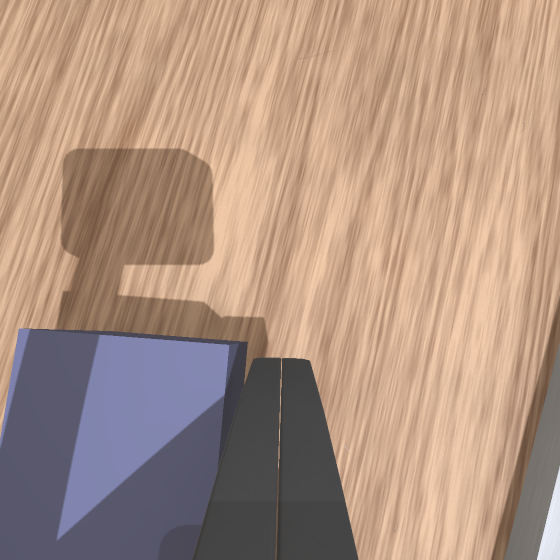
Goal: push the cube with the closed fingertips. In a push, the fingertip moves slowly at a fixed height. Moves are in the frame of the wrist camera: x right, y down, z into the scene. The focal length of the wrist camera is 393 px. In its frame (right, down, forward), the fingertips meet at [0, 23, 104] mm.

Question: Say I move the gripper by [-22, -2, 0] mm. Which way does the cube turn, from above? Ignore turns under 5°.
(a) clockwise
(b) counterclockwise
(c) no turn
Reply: b
